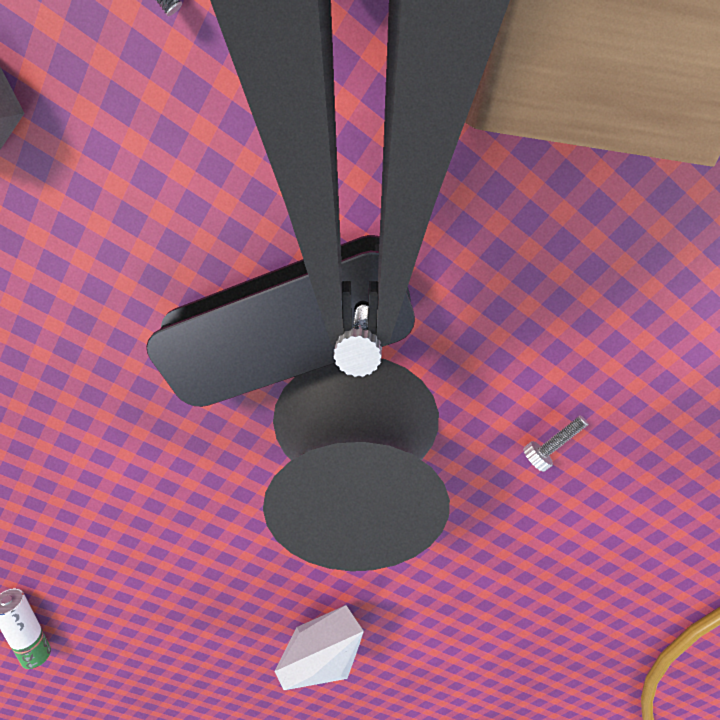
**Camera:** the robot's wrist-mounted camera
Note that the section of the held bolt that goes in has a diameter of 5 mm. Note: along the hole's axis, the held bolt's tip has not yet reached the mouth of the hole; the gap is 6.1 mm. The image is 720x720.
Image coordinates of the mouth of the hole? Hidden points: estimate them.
(363, 308)

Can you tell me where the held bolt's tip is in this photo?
(364, 312)

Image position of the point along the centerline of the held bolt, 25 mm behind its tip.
(357, 356)

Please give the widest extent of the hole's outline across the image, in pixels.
18 px

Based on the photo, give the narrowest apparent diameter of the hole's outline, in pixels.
16 px

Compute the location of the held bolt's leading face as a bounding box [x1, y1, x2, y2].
[355, 305, 372, 319]

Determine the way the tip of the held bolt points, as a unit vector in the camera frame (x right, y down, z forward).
[0.07, -0.52, 0.85]

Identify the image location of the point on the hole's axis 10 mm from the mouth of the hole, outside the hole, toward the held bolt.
(363, 323)

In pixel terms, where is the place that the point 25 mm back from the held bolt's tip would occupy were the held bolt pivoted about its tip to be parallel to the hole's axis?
(365, 356)

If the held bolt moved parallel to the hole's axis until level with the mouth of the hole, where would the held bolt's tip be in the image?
(363, 303)

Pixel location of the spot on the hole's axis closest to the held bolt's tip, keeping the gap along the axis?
(363, 317)

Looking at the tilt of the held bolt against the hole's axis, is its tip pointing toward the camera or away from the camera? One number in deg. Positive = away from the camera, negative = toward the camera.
0

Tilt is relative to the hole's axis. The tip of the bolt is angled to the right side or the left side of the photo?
It is angled to the right side.

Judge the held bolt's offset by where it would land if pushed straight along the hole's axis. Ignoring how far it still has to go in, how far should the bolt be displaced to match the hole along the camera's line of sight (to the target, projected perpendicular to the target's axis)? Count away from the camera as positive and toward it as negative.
+1.7 mm
